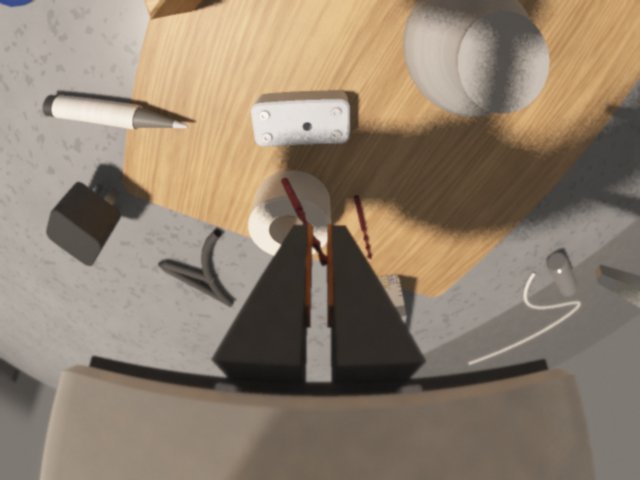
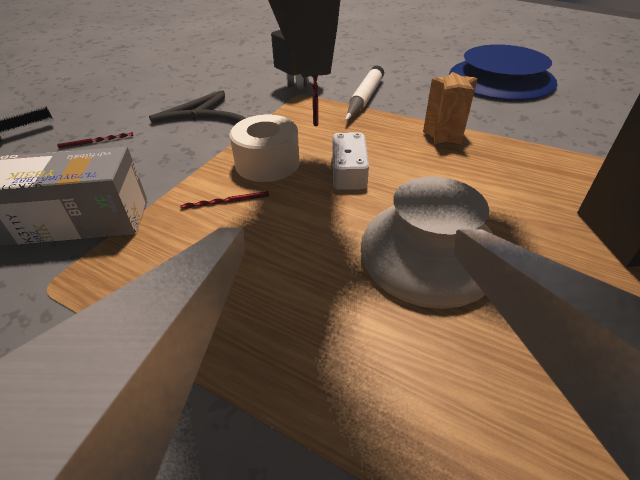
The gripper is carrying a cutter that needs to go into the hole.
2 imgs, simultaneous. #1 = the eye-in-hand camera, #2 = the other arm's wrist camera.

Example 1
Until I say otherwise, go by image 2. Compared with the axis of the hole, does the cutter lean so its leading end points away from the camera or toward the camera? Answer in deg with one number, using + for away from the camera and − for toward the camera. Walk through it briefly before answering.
If it were straight, the cutter would be seen about 62° from end-on
It's seen about 43° from end-on
Its tail end leans 62 - 43 = 19° toward the camera, so its leading end points away from the camera
So: 19
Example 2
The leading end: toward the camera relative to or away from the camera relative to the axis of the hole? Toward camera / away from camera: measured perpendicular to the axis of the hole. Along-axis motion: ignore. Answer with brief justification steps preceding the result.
Image 2: leading end at [315, 124], hole at [348, 151]
Image 1: leading end at [284, 180], hole at [307, 126]
Let g be the gap along the axis, d the offset away from image 2's camera, and s the offset to the right in image 2
s ≈ -18.5 mm
In image 2 it looks 14.6 mm out along the axis: 0.86 g + 0.52 d + 0.02 s = 14.6
In image 1 it looks -7.1 mm across the axis (right is positive): -0.99 d - 0.13 s = -7.1
Solving: g = 11.6 mm, d = 9.6 mm
So: Away
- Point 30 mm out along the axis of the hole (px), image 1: [303, 162]
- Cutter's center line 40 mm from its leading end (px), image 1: [316, 244]
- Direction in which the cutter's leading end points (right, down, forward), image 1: [-0.34, -0.63, 0.70]
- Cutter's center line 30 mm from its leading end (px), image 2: [314, 83]
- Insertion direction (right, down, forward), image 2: [0.03, 0.74, 0.68]
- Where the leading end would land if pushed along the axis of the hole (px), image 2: [316, 142]
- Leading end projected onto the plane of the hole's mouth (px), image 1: [286, 166]
